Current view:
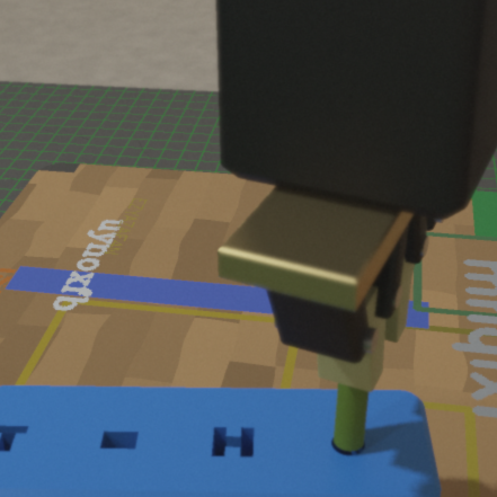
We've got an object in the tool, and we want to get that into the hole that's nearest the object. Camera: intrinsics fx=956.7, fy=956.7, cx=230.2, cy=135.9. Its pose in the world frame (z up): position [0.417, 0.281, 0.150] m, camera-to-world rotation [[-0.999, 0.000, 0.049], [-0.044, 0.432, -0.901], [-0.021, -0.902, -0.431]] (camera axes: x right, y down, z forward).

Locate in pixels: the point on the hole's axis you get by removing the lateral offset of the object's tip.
[348, 437]

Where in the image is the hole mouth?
[348, 443]

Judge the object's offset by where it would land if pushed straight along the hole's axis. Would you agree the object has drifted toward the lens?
Yes

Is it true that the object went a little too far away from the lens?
No

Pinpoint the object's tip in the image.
[348, 439]

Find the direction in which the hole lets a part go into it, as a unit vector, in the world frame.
[0.00, 0.00, -1.00]

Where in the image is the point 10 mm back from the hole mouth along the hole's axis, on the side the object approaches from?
[349, 409]

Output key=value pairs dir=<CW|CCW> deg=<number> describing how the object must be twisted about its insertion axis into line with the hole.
dir=CCW deg=23.0

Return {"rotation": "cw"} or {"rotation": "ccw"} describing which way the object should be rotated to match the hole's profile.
{"rotation": "ccw"}

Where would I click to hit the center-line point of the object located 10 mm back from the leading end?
[351, 406]

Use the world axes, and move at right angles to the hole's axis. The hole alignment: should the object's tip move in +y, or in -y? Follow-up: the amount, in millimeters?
-y, 1 mm

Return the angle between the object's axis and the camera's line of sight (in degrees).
46.7 degrees

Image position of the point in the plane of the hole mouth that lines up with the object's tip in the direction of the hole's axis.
[348, 445]

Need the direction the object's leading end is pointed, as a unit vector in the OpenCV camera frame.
[-0.02, 0.90, 0.44]
